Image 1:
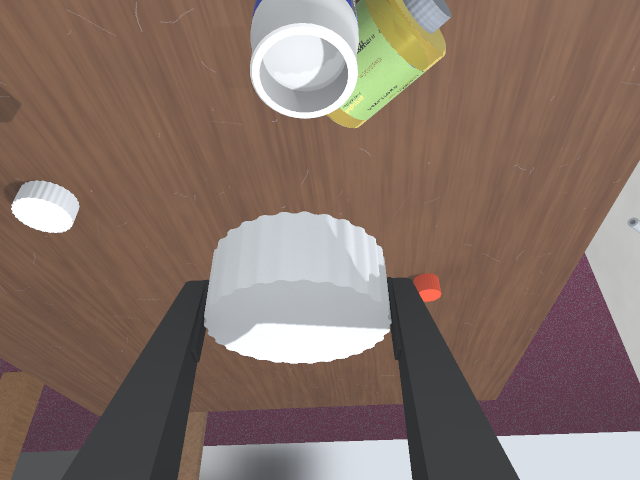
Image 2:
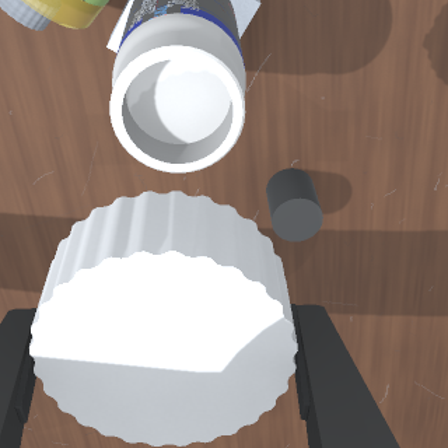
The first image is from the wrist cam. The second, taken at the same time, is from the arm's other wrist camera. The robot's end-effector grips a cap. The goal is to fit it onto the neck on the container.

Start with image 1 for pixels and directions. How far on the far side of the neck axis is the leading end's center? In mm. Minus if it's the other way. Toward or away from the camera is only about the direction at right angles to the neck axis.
0
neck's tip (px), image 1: (303, 76)
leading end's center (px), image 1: (299, 265)
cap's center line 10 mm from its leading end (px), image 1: (298, 297)
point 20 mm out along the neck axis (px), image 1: (303, 108)
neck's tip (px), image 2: (177, 114)
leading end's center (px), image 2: (167, 293)
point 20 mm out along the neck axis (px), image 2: (176, 142)
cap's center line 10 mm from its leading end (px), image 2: (165, 326)
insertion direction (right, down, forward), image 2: [0.00, -0.58, 0.82]
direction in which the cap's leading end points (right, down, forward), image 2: [0.00, -0.57, 0.82]
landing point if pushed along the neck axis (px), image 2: (177, 114)
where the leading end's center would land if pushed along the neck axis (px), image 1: (303, 76)
